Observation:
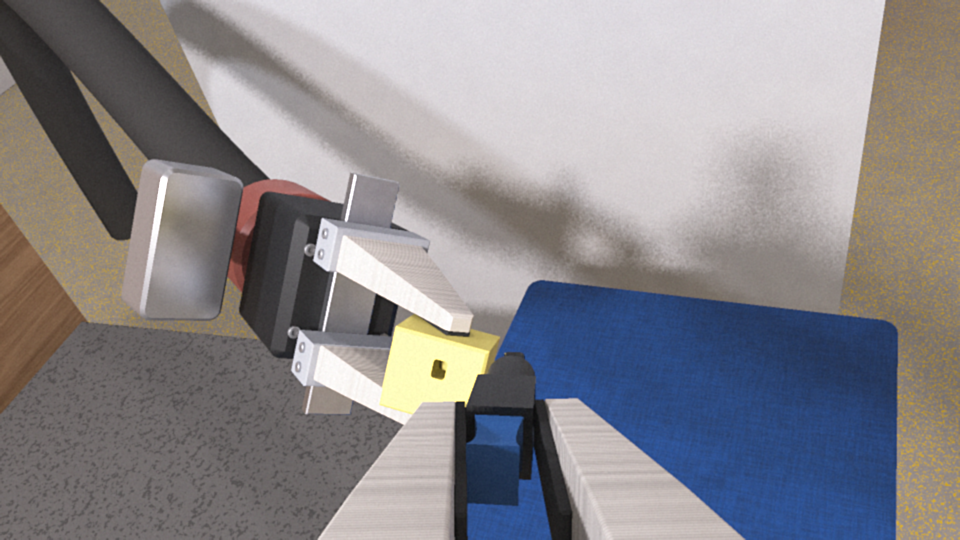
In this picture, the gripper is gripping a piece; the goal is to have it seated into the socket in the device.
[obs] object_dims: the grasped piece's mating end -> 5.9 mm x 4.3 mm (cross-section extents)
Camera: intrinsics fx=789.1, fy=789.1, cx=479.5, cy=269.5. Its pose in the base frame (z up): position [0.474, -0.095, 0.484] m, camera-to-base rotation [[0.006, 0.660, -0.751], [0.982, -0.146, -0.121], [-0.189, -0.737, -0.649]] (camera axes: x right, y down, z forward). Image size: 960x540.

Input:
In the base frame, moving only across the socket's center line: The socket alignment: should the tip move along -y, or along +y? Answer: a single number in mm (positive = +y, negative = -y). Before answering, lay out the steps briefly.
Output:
Move right ≈ -32.0 mm, along [0.15, 0.98, -0.09]
Move toward the bottom of the picture ≈ 19.6 mm, along [0.57, -0.16, -0.81]
y: -32.0 × 0.98 + 19.6 × -0.16 = -34.5 mm
=> -34.5
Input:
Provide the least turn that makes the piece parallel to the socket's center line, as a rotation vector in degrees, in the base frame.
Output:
[2, -2, -4]
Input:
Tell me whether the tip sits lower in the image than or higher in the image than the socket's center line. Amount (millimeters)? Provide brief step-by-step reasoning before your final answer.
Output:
Tip at (514, 365), socket at (439, 369)
Gap along the axis ≈ 69.8 mm
Pushed straight in, it lands at (545, 309)
Its miss has a component of 64.5 px toward the top of the picture
Scale that way ≈ 3.3 px/mm
Offset = 64.5 / 3.3 = 19.5 mm
=> Higher, 19.5 mm
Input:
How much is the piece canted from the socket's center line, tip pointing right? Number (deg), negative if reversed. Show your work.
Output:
Tip at (514, 365)
50 mm back along its center line: (496, 454)
If it were straight, that would be at (469, 447)
The difference has a component of 26.6 px right
At about 6.85 px/mm, that's 26.6 / 6.85 = 3.9 mm
Its back end leans asin(3.9 / 50) = 4° that way, so its tip points left
=> -4
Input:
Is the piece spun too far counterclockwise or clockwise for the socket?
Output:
Counterclockwise
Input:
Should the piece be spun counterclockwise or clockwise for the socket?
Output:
Clockwise
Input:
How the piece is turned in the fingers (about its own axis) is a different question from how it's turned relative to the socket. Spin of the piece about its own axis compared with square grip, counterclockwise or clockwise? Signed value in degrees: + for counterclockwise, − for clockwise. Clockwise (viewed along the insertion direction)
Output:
-2
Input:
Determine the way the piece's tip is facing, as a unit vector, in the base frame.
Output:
[-0.83, -0.01, -0.56]
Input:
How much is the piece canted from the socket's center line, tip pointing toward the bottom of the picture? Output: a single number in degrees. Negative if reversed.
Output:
-1
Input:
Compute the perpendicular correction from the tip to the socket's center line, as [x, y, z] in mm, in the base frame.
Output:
[6.3, -34.6, -12.9]
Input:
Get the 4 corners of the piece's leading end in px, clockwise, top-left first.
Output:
(504, 351), (525, 352), (524, 379), (503, 378)
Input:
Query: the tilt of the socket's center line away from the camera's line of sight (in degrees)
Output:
19°
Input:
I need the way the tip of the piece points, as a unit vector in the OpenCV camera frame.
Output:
[0.09, -0.14, 0.99]
